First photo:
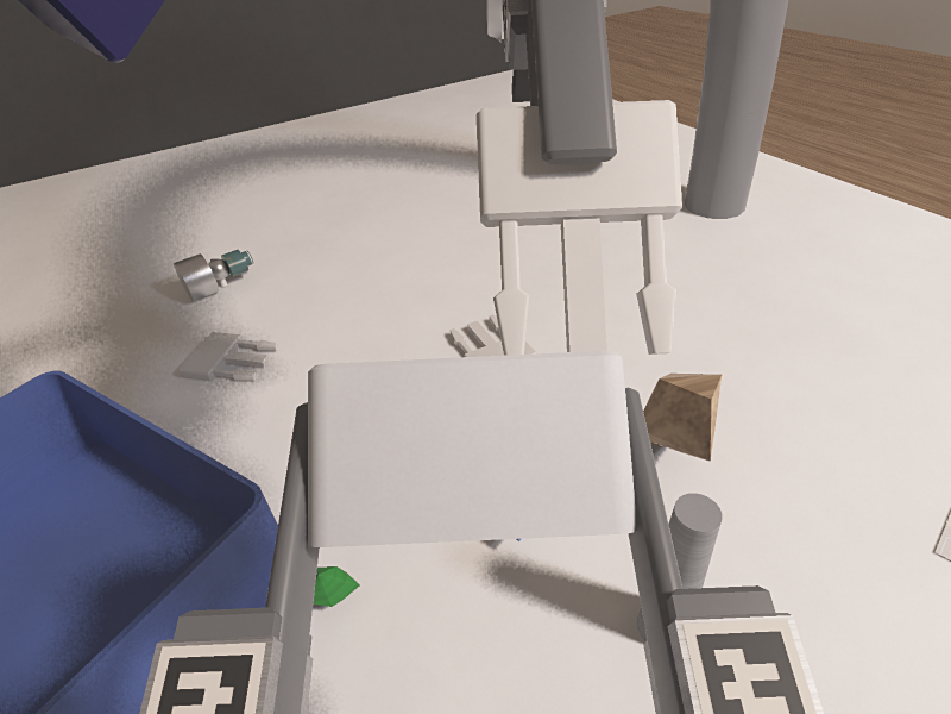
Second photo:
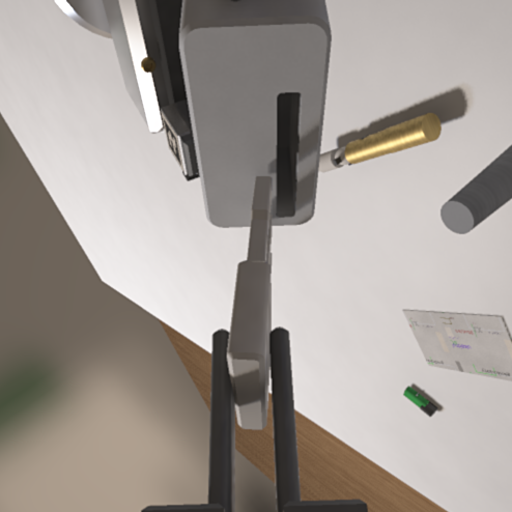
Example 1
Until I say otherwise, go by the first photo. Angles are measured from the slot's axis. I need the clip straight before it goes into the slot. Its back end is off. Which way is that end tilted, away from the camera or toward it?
Toward the camera.
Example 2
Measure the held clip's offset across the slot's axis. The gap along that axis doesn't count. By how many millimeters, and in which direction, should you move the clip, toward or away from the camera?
3.8 mm away from the camera
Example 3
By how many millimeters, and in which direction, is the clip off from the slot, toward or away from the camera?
3.8 mm toward the camera
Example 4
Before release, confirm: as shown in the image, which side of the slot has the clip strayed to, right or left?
Right
